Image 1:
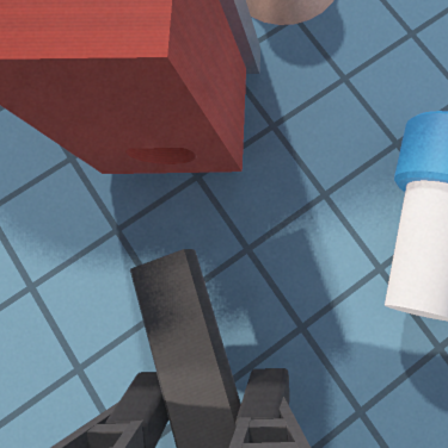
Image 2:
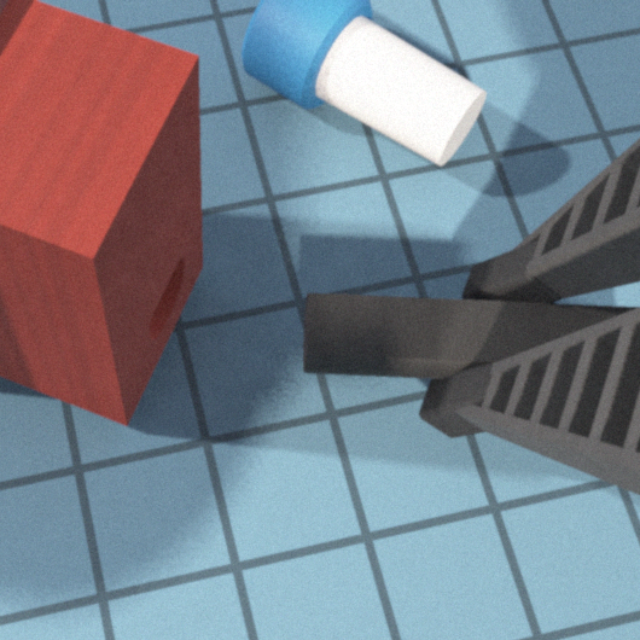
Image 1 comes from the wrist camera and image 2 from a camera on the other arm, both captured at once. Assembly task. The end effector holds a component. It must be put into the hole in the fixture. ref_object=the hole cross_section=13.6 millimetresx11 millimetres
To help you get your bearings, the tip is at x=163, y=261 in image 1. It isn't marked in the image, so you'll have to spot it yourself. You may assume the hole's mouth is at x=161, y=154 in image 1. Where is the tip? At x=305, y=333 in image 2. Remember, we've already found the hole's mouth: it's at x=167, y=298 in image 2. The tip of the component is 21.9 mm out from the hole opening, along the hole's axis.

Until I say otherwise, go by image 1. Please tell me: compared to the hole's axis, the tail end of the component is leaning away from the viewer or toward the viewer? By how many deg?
7 degrees toward
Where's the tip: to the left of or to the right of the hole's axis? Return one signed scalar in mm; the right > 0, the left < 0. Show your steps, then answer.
Tip at x=163, y=261, hole at x=161, y=154
Gap along the axis ≈ 21.9 mm
Pushed straight in, it lands at x=171, y=152
Its miss has a component of 10.0 px to the right
Scale that way ≈ 5.2 px/mm
Offset = 10.0 / 5.2 = 1.9 mm
So: 1.9
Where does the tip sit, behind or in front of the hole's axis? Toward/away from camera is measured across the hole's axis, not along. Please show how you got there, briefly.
Image 1: tip at x=163, y=261, hole at x=161, y=154
Image 2: tip at x=305, y=333, hole at x=167, y=298
Let g be the gap along the axis, d the offset away from image 1's camera, and s the offset to the right in image 1
s ≈ 1.9 mm
In image 1 it looks 20.4 mm out along the axis: 0.95 g + 0.3 d = 20.4
In image 2 it looks -2.5 mm across the axis (down is positive): 0.67 d - 0.74 s = -2.5
Solving: g = 22.0 mm, d = -1.6 mm
So: In front
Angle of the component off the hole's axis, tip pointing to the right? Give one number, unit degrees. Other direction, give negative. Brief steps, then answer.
Tip at x=163, y=261
30 mm back along its center line: x=207, y=419
If it were straight, that would be at x=150, y=431
The difference has a component of 56.3 px to the right
At about 5.94 px/mm, that's 56.3 / 5.94 = 9.5 mm
Its tail end leans asin(9.5 / 30) = 18° that way, so its tip points to the left
So: -18
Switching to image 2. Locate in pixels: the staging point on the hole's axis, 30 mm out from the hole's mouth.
x=350, y=367
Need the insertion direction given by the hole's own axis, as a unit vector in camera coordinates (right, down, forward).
[-0.93, -0.35, 0.14]
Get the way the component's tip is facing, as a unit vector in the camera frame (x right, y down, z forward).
[-1.00, -0.04, 0.02]
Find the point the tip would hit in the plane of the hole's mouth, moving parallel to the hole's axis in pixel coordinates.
x=173, y=283
